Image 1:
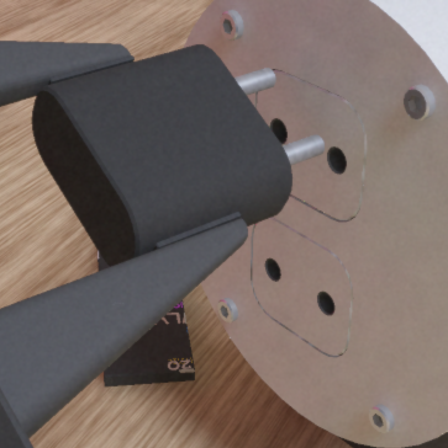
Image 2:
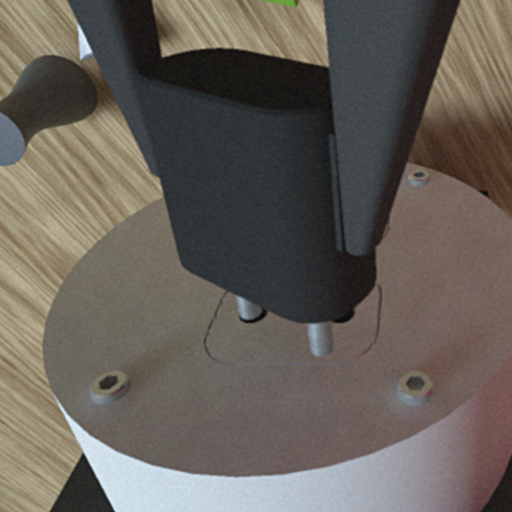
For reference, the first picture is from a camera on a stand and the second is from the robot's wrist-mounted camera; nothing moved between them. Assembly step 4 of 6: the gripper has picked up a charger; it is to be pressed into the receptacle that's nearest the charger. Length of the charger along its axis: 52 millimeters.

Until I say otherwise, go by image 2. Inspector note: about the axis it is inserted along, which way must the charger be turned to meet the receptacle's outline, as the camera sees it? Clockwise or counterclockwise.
counterclockwise
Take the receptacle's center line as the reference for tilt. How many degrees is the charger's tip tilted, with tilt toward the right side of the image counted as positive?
-2°
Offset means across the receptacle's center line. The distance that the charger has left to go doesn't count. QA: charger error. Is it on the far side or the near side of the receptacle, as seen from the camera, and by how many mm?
Near side, 8.8 mm
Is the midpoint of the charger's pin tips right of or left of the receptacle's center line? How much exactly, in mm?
Left, 3.0 mm
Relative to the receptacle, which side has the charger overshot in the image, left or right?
Left
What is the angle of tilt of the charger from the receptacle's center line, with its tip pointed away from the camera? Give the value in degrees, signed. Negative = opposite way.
-1
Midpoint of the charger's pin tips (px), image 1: (294, 110)
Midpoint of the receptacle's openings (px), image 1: (306, 145)
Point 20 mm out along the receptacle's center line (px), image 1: (235, 169)
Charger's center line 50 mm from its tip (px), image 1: (91, 178)
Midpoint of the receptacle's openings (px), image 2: (297, 313)
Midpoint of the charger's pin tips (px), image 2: (285, 331)
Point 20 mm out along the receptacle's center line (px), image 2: (284, 238)
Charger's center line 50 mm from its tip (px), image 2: (250, 88)
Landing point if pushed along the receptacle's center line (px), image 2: (288, 345)
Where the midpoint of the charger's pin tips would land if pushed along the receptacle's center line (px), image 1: (309, 105)
